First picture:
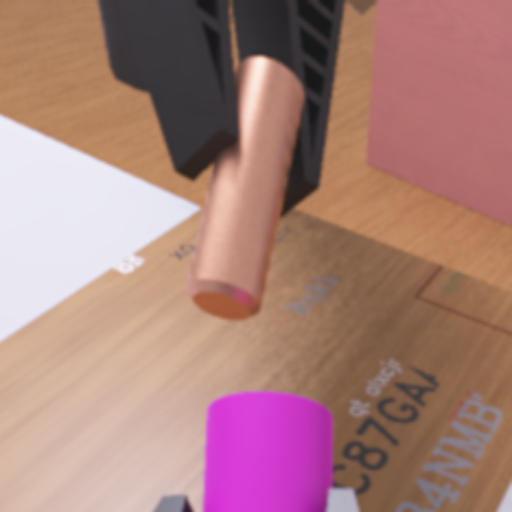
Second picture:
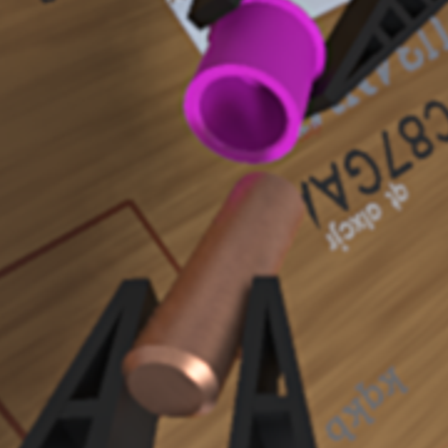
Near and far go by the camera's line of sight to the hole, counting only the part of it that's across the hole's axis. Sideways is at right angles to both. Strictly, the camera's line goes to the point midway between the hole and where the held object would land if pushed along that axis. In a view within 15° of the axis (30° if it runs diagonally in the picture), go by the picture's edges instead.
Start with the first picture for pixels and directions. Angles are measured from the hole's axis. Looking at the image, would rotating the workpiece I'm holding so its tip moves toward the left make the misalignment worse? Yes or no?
Yes
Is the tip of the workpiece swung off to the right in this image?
No.
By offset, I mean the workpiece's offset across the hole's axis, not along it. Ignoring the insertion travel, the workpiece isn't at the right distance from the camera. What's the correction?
Move it farther from the camera.
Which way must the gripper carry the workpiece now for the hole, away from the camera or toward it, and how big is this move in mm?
Away from the camera, 1.2 mm.
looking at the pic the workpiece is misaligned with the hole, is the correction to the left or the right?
to the right
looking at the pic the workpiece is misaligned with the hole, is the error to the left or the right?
to the left
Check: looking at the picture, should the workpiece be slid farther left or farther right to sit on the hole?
Farther right
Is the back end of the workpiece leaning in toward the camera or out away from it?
toward
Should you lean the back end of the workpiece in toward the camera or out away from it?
away
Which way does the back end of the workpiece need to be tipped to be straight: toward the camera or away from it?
The back end needs to be tipped away from the camera.
